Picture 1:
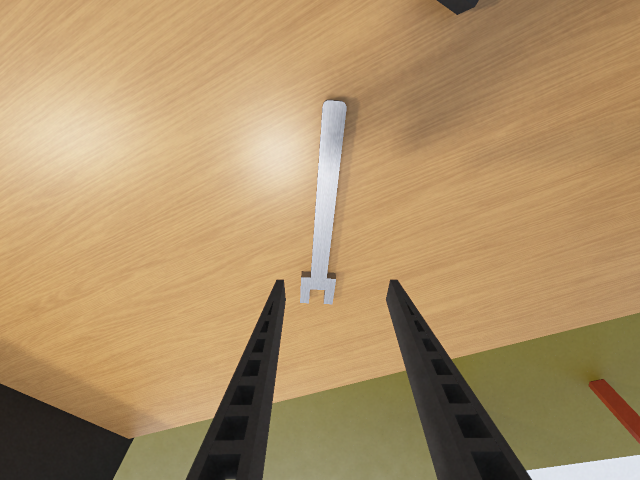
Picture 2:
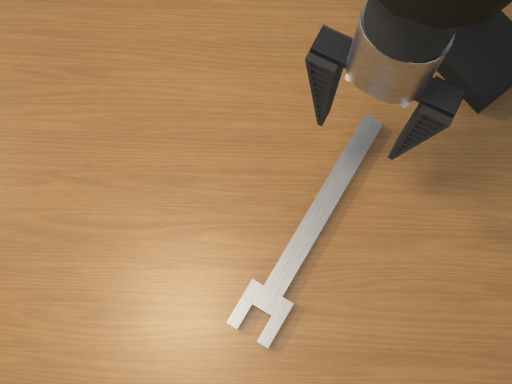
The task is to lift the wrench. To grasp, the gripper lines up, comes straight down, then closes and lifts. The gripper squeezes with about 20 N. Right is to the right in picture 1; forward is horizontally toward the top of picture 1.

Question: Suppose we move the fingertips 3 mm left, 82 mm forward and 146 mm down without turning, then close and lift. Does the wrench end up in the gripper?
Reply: No.
